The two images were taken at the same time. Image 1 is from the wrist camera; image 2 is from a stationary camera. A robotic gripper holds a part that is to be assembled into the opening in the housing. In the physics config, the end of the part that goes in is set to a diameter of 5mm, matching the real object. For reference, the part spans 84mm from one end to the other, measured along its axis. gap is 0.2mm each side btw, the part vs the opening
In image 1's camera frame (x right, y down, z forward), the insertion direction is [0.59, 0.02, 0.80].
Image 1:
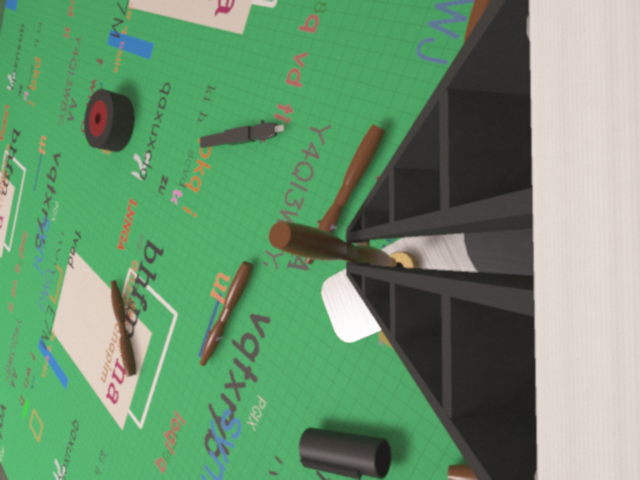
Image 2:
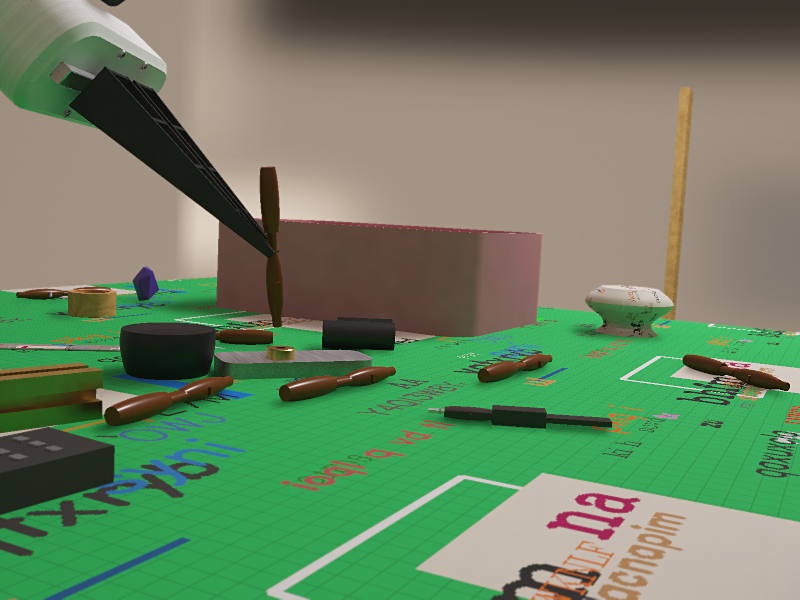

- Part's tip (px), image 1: (391, 262)
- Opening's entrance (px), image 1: (398, 267)
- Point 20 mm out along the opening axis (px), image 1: (378, 268)
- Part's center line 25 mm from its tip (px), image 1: (368, 257)
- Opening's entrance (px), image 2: (280, 347)
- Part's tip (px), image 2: (277, 326)
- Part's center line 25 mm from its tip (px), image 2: (274, 280)
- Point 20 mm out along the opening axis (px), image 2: (282, 310)
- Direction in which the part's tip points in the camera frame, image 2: [0.03, 0.98, 0.20]
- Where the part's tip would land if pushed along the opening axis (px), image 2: (276, 348)
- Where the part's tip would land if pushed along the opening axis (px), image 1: (402, 262)
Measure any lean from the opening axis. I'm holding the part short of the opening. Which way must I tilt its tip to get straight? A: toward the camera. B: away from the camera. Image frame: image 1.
A
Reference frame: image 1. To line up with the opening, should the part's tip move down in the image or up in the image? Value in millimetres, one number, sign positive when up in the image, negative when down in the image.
-2
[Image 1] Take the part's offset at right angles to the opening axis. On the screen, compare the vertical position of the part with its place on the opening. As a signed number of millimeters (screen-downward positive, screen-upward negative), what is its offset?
-2 mm
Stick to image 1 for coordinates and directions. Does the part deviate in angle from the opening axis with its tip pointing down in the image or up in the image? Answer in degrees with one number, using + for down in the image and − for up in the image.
6.3
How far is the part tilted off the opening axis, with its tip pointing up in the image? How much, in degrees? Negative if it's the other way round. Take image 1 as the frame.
-6.3
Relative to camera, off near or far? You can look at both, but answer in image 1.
Near
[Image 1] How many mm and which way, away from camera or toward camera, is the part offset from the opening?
2 mm toward the camera.
